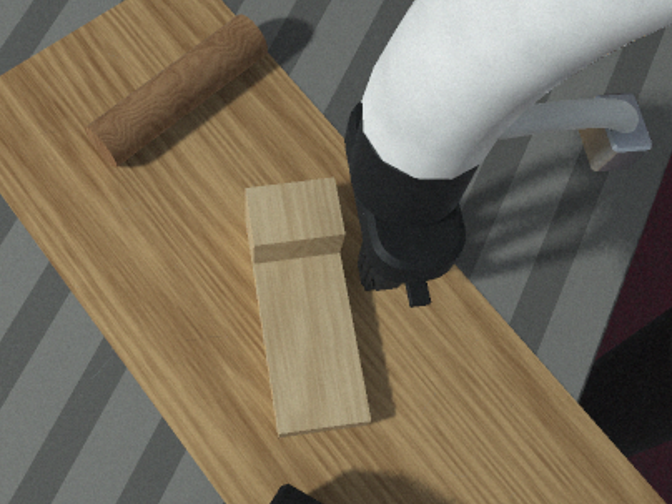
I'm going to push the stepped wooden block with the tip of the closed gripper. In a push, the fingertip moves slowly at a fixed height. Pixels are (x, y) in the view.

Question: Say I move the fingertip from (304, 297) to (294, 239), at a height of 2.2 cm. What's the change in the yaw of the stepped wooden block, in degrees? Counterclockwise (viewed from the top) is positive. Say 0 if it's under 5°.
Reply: 0
